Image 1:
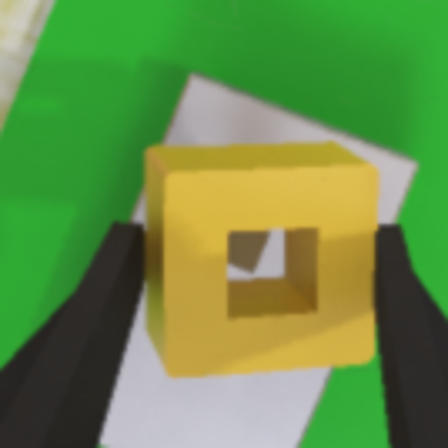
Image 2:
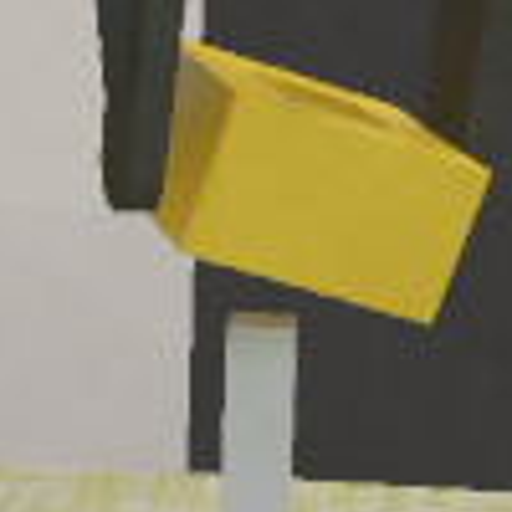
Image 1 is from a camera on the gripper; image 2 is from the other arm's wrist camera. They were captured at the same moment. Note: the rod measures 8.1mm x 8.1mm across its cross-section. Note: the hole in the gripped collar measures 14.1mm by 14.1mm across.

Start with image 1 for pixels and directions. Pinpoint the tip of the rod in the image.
(240,245)
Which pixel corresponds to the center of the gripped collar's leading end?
(243,239)
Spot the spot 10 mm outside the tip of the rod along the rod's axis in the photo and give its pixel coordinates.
(236,254)
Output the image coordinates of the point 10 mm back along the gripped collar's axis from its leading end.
(258,256)
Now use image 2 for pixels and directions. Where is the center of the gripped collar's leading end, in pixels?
(266,248)
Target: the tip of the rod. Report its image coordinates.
(263,320)
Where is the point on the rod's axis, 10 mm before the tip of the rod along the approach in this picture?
(266,238)
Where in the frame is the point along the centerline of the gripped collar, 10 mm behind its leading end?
(296,171)
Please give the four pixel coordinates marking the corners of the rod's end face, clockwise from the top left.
(231,311), (298,315), (295,328), (227,325)
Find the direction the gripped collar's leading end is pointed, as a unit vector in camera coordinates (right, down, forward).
[-0.34, 0.92, 0.21]
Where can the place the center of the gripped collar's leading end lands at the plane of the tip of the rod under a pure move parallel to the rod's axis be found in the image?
(264,316)
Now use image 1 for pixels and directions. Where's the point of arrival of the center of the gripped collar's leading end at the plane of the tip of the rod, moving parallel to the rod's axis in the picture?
(245,232)
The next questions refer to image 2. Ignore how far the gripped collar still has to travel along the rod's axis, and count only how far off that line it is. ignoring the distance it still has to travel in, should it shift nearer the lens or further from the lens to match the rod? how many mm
nearer the lens, 2.5 mm
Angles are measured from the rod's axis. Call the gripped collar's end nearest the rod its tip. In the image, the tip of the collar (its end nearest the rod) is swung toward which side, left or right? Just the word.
left
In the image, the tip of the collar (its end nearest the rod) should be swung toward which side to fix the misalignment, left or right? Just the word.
right
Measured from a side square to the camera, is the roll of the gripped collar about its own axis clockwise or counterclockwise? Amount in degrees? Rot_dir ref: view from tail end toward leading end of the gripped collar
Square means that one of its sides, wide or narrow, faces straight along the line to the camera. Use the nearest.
23° counterclockwise
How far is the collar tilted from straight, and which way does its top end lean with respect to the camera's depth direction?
2 degrees, top end toward the camera
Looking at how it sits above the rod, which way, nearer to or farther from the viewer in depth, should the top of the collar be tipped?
Away from the viewer
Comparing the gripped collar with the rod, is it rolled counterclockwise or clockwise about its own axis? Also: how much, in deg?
22° counterclockwise
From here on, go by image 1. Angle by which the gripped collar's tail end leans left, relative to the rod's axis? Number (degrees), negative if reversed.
-17
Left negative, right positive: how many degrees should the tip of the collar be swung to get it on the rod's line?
17°
